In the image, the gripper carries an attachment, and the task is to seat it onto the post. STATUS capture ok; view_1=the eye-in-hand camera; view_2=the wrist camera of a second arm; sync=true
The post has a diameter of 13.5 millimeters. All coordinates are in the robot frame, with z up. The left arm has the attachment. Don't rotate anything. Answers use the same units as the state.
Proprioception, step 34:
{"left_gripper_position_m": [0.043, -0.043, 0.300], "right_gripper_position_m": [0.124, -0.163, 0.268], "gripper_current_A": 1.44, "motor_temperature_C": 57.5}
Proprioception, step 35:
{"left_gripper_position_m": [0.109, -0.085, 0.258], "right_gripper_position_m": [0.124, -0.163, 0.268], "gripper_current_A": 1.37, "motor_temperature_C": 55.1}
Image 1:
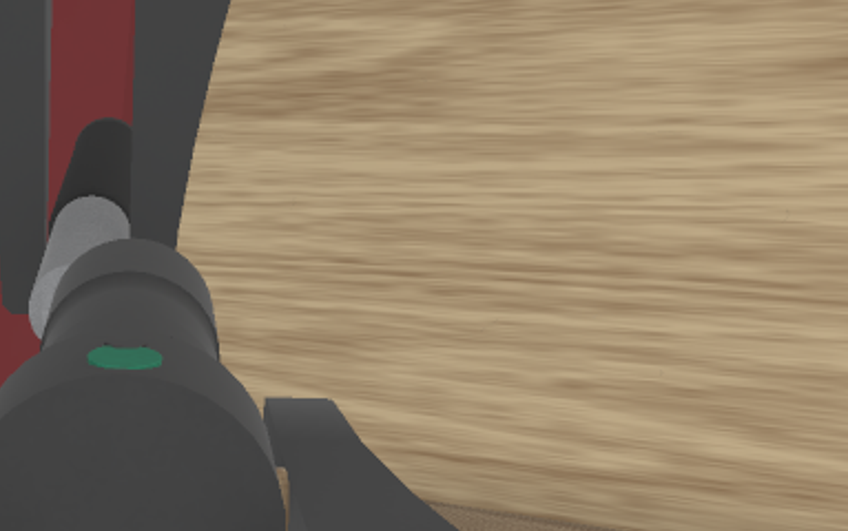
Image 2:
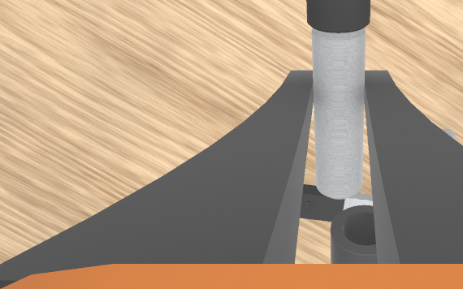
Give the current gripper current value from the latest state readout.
1.37 A
